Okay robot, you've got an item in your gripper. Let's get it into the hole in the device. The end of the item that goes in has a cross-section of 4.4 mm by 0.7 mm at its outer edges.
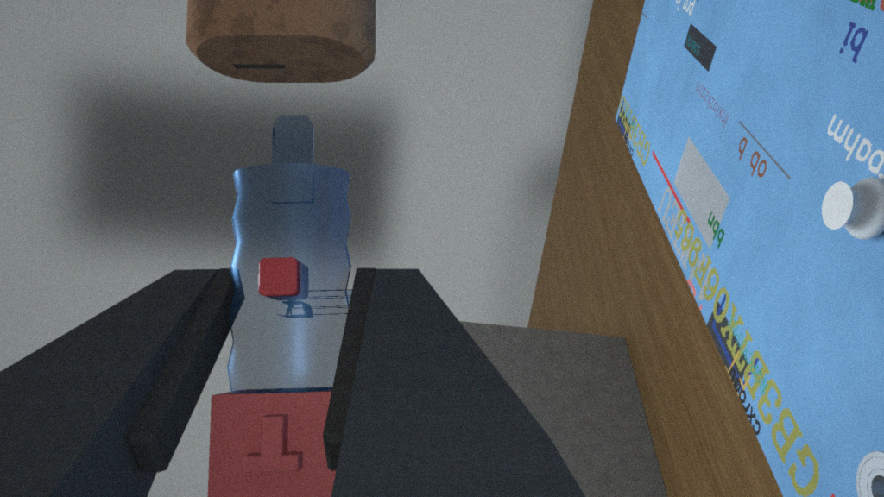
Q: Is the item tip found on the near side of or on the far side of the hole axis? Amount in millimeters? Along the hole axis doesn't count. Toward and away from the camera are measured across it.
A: 9.9 mm to the far side
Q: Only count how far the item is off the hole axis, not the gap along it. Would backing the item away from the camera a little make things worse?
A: Yes
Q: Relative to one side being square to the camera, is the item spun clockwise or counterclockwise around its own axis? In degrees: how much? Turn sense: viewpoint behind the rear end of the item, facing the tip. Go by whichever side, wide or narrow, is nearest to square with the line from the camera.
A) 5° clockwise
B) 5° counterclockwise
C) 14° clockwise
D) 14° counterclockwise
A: D
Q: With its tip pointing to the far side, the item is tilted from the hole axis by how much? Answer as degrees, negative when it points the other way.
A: 3
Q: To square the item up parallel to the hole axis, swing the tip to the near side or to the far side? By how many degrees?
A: 3° to the near side
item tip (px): [293, 115]
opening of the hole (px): [259, 66]
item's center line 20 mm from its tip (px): [291, 297]
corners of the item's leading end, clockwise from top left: [279, 115], [307, 114], [308, 116], [280, 117]
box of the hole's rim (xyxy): [232, 64, 286, 68]
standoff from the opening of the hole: 1.0 mm
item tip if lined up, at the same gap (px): [259, 76]
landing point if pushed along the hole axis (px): [294, 107]
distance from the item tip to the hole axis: 10.5 mm
